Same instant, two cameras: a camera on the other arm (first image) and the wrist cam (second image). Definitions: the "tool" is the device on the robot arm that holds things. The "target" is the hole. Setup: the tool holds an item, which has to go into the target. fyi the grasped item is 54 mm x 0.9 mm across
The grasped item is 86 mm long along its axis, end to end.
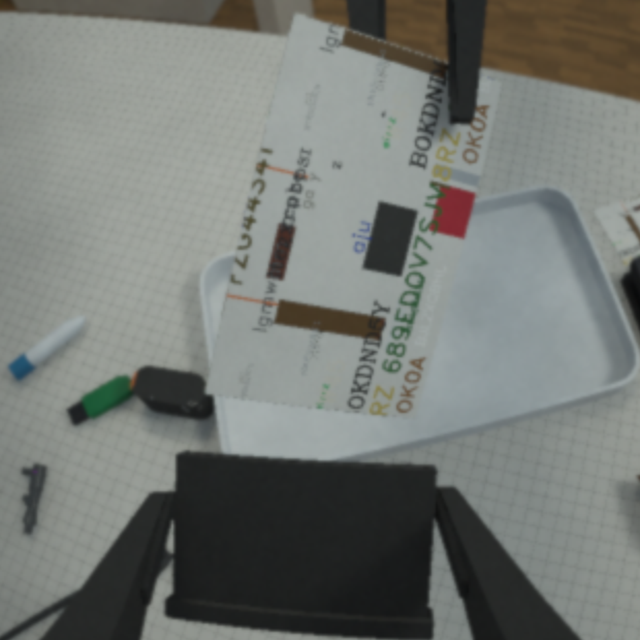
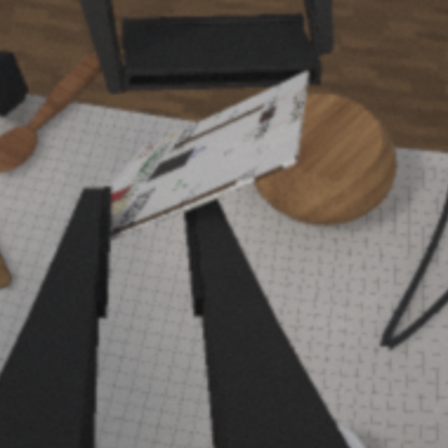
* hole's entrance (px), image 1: x=305, y=460
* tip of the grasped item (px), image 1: x=315, y=407
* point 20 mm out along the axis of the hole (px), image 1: x=309, y=374
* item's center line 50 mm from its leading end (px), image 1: x=367, y=200
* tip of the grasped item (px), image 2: x=223, y=112
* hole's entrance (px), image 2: x=223, y=78
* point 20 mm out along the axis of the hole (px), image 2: x=231, y=109
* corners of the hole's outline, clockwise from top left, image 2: x=129, y=76, x=316, y=70, x=315, y=80, x=130, y=85
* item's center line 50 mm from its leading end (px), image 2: x=195, y=162
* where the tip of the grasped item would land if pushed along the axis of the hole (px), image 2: x=219, y=93
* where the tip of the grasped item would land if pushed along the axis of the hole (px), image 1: x=313, y=458

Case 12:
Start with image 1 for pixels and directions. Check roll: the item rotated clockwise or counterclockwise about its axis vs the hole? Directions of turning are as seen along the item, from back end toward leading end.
counterclockwise

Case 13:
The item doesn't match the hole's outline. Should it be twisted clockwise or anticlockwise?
clockwise

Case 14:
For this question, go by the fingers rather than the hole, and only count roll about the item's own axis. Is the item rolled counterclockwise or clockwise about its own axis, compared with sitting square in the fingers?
counterclockwise

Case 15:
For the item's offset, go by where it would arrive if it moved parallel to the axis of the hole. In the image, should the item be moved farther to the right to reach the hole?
No

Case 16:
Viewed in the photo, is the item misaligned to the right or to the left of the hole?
Right

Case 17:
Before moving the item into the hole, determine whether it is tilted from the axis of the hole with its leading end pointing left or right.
left

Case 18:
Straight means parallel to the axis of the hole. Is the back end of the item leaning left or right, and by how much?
Right, 11°

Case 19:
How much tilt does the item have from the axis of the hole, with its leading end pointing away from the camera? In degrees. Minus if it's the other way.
+16

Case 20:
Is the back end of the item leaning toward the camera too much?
Yes

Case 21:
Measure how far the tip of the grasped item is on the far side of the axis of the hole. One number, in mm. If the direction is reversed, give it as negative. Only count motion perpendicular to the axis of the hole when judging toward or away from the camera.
+4.9

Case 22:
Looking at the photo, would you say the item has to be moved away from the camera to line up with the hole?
No

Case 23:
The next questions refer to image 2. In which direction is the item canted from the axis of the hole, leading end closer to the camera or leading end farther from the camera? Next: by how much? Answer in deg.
farther, 17°

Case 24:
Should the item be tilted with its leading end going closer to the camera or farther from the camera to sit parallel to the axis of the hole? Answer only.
closer
